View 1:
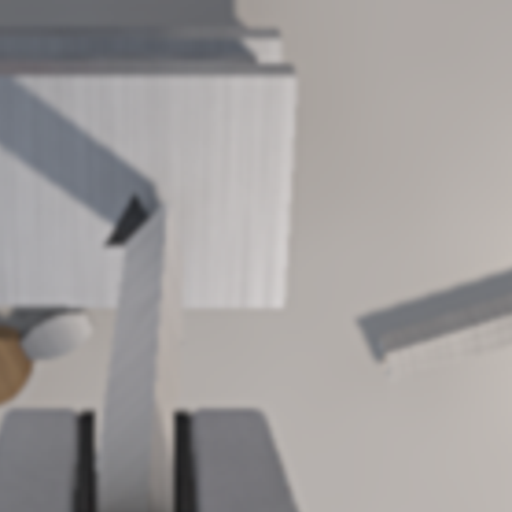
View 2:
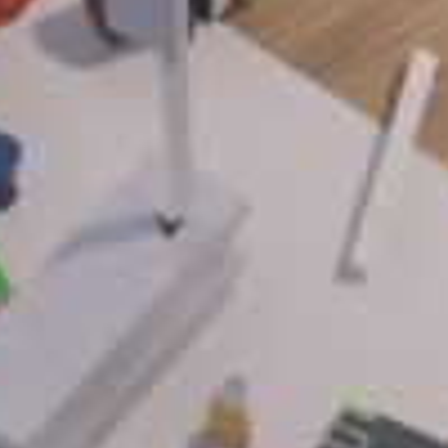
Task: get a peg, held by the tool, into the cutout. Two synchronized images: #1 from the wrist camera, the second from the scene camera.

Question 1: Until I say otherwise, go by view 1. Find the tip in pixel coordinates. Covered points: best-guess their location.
(159, 232)
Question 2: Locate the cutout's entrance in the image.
(134, 228)
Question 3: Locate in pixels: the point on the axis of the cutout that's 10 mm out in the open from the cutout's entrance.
(134, 254)
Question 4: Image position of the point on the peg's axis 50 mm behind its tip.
(146, 398)
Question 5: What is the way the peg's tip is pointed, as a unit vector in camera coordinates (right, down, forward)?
[0.03, -0.54, 0.84]
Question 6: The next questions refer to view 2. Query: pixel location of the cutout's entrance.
(169, 226)
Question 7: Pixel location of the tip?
(176, 211)
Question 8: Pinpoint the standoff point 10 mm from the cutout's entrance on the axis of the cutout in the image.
(169, 200)
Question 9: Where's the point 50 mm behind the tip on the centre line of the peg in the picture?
(170, 79)
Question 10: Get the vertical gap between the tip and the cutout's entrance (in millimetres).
2 mm
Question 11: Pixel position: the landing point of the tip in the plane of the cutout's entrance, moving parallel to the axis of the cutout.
(176, 217)
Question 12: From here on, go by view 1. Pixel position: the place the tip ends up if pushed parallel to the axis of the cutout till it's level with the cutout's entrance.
(159, 226)
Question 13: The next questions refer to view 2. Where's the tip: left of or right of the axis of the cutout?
right
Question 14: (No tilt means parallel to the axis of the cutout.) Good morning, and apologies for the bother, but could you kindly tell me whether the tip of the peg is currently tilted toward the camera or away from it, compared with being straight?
Away
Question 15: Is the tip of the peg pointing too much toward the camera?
No
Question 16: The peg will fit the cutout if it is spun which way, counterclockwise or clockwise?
counterclockwise
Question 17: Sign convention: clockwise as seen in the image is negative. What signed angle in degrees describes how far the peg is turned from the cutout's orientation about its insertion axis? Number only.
-13
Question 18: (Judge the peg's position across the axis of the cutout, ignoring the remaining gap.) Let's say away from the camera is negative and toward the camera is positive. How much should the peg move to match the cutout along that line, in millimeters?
+3 mm
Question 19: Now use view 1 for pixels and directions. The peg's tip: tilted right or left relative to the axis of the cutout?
right
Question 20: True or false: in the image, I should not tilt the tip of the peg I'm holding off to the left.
False
